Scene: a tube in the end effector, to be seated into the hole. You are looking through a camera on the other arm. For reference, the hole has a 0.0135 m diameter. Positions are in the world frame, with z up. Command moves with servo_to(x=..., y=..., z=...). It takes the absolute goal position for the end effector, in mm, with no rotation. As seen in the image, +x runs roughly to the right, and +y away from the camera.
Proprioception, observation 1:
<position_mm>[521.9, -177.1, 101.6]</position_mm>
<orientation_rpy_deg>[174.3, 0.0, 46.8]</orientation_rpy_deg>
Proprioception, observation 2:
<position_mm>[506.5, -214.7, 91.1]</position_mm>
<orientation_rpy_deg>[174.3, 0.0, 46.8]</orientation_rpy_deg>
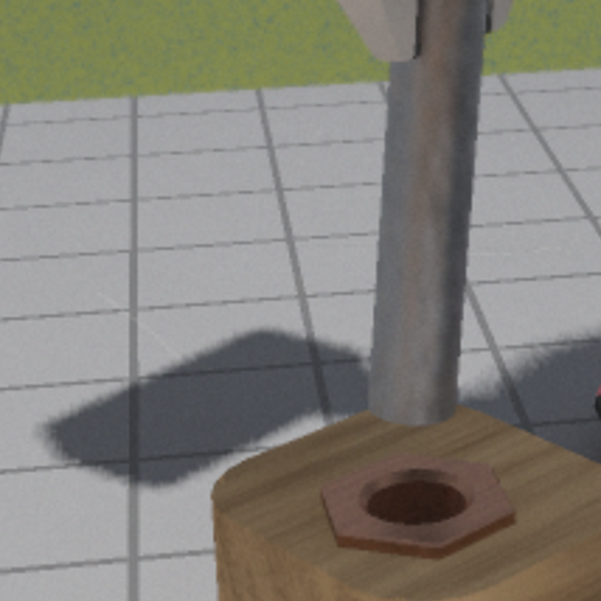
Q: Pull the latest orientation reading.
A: [174.3, 0.0, 46.8]
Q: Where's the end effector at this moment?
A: [506.5, -214.7, 91.1]
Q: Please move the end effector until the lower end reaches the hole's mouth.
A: servo_to(x=506.6, y=-219.7, z=80.3)
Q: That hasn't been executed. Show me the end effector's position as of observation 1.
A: [521.9, -177.1, 101.6]
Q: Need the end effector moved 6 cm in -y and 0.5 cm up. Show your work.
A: Now at [506.5, -214.7, 91.1]
Move by [0.0, -60.0, 5.0]
x: 506.5 + 0.0 = 506.5
y: -214.7 - 60.0 = -274.7
z: 91.1 + 5.0 = 96.1
Final answer: servo_to(x=506.5, y=-274.7, z=96.1)
